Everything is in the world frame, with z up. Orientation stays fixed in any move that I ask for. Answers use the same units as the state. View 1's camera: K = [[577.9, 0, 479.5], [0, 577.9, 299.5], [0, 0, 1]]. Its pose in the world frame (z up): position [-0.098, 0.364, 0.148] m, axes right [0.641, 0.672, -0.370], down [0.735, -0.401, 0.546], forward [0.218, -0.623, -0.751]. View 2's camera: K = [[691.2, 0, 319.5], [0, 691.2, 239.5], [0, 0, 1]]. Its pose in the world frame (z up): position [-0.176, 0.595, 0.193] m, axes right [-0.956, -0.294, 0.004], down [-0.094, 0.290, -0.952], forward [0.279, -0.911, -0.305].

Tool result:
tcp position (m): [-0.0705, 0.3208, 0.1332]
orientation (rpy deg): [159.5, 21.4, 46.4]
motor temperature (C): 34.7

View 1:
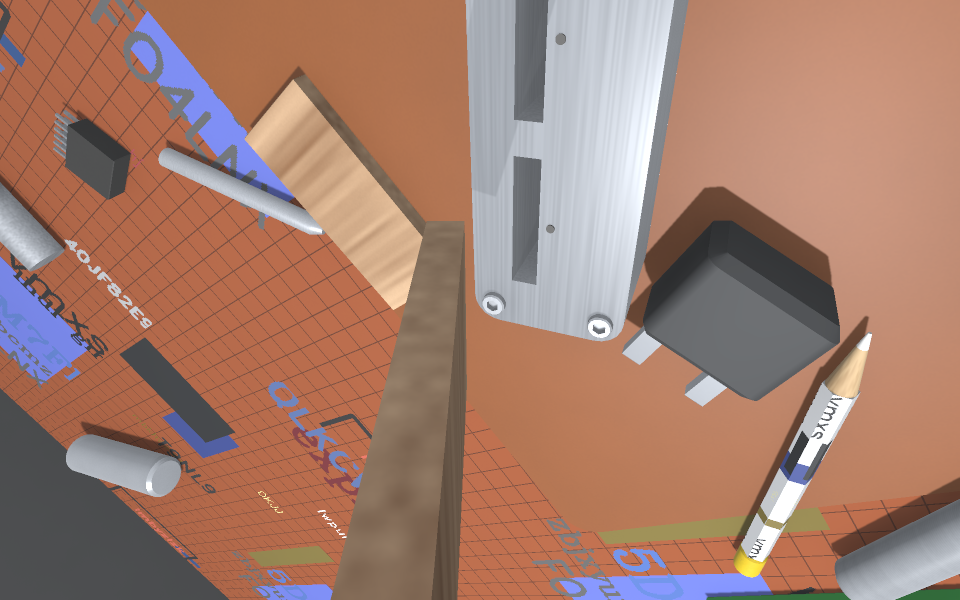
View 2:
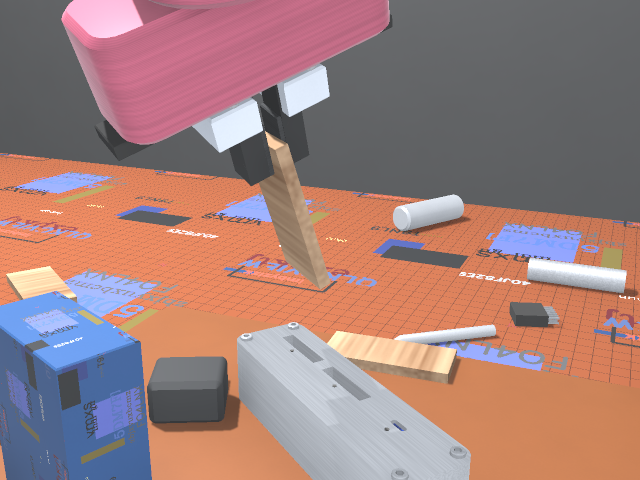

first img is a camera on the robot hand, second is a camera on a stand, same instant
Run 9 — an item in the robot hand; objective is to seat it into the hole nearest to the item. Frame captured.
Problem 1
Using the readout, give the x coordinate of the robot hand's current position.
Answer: -0.0705

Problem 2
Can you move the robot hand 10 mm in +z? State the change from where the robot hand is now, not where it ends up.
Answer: [0.0000, 0.0000, 0.0100]
